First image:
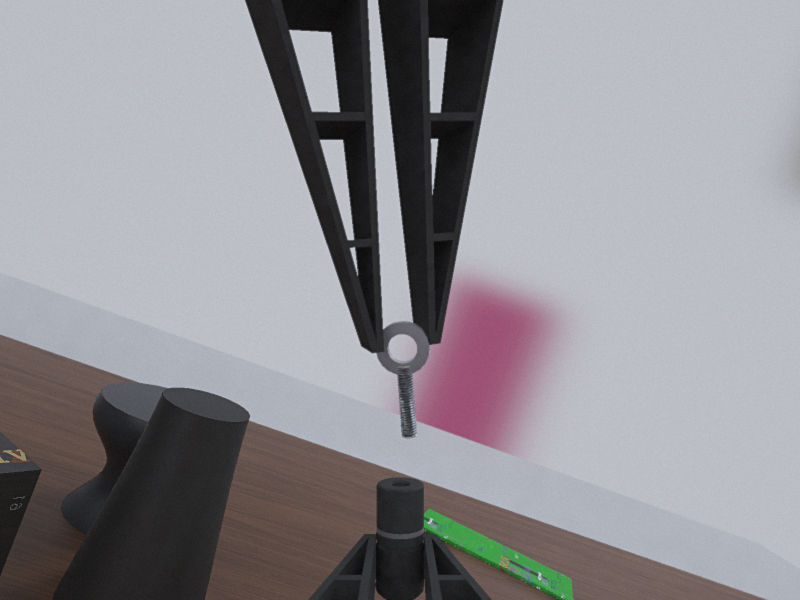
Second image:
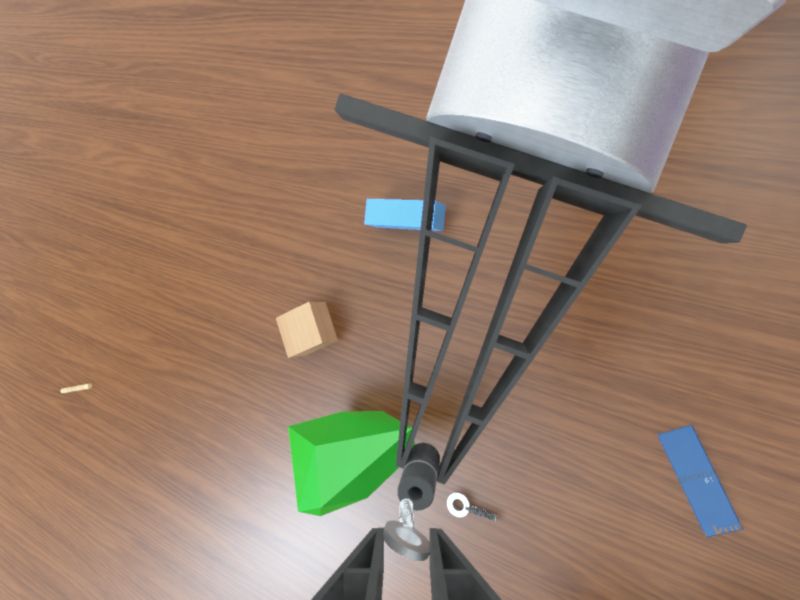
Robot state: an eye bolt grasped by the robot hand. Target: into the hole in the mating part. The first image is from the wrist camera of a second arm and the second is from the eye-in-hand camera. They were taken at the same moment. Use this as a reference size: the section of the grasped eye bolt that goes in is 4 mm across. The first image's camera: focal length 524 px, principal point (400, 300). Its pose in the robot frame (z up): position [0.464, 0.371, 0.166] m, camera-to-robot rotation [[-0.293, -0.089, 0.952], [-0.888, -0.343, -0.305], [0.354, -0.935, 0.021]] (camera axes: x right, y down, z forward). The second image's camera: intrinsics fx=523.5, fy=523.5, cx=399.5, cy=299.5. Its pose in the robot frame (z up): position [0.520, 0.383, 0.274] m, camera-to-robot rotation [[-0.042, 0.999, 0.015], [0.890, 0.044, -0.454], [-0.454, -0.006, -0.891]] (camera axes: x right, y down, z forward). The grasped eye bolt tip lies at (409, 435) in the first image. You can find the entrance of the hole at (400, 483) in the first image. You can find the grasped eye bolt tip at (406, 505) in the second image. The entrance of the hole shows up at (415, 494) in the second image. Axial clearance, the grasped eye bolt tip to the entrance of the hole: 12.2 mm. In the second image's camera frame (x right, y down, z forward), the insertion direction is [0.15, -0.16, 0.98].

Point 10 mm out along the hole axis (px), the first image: (400, 442)
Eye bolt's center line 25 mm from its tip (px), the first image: (401, 334)
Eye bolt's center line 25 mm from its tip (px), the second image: (406, 546)
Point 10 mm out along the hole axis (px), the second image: (411, 511)
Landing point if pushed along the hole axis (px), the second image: (411, 484)
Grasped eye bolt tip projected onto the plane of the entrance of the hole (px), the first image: (409, 486)
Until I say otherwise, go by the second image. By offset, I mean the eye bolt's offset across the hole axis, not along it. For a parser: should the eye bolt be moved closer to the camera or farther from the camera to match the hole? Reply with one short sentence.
It should be moved farther from the camera.
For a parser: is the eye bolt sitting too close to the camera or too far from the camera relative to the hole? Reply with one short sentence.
It is too close to the camera.
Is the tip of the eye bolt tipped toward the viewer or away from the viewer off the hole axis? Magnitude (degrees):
Away, 10°
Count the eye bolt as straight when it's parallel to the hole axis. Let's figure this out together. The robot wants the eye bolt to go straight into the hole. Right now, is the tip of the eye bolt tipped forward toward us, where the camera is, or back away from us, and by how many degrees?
Back away from us, 10 degrees.
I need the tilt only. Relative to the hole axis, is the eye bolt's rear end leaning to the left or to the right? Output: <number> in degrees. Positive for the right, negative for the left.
+6
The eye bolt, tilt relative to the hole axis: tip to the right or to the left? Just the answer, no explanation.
Left
